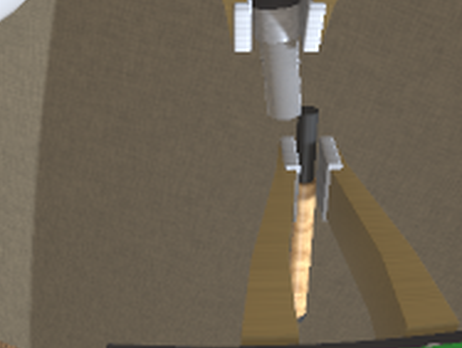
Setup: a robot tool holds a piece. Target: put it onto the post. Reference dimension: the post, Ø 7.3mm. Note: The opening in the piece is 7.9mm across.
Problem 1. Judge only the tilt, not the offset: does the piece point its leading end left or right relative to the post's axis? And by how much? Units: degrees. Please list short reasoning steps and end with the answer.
Leading end at (284, 112)
30 mm back along its center line: (277, 26)
If it were straight, that would be at (287, 26)
The difference has a component of 10.0 px left
At about 3.19 px/mm, that's 10.0 / 3.19 = 3.1 mm
Its tail end leans asin(3.1 / 30) = 6° that way, so its leading end points right
Answer: 6 degrees right
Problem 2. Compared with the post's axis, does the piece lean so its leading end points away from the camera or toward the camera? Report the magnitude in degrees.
1 degree away
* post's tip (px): (308, 110)
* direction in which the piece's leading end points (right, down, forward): [0.11, 0.91, 0.40]
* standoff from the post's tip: 1.1 mm
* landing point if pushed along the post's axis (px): (284, 115)
